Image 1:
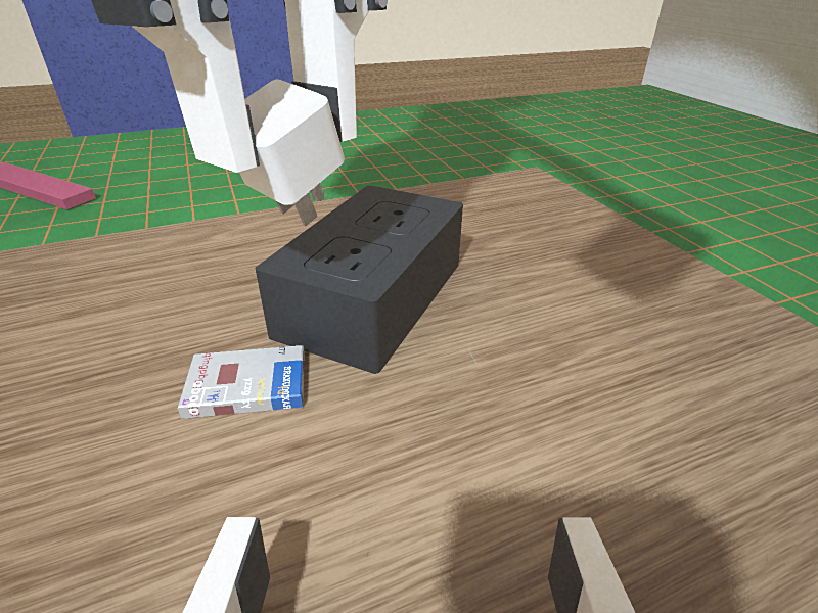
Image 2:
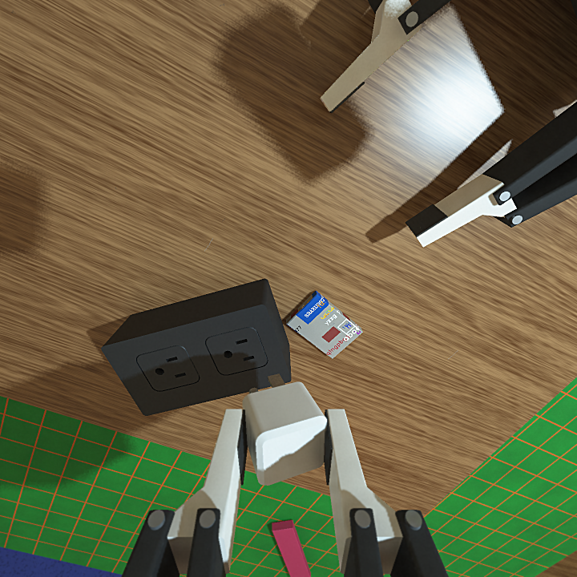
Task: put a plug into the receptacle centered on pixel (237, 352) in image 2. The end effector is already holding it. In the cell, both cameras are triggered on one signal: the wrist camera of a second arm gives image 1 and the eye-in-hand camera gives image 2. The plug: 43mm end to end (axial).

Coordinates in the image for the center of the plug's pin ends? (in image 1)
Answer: (308,207)

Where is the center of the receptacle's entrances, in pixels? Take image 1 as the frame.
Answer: (348,257)

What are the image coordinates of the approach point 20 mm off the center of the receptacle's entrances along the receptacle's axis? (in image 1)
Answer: (345,215)

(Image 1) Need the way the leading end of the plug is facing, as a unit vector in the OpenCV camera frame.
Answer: [0.14, 0.59, 0.79]

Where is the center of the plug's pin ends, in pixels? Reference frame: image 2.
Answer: (264,388)

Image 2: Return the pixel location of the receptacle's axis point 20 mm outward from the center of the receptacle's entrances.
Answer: (232,374)

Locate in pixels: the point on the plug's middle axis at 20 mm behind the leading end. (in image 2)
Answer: (276,414)

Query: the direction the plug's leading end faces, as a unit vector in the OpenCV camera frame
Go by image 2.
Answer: [-0.34, -0.30, 0.89]

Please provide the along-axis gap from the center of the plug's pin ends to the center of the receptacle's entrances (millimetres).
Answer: 29.3 mm

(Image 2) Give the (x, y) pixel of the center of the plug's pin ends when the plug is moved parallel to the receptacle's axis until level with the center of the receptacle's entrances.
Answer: (266,353)

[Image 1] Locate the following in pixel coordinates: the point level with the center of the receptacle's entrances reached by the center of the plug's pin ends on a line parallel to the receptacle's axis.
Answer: (316,272)

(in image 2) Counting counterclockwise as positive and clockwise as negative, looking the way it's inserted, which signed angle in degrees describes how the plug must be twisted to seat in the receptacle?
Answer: 16°

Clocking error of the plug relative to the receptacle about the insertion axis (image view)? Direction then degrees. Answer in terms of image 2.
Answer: CW 16 deg

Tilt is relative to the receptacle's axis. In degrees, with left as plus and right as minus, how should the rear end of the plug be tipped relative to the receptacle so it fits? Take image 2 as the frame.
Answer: +18°

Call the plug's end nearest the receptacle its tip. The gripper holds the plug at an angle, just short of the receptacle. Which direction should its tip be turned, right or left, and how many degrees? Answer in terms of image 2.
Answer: Right, 18 degrees

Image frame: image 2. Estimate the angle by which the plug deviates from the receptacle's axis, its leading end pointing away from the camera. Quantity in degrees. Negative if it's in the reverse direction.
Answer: 8

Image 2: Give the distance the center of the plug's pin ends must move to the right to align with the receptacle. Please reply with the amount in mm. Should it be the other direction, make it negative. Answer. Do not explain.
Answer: -17.6

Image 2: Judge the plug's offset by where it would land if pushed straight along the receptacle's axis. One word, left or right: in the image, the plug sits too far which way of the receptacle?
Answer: right

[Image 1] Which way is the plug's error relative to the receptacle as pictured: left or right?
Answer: Left

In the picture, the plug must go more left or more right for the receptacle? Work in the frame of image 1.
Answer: More right

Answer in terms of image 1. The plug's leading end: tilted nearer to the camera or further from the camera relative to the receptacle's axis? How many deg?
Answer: Further, 16°

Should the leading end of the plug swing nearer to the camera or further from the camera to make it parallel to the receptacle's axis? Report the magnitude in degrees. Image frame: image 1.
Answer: Nearer, 16°
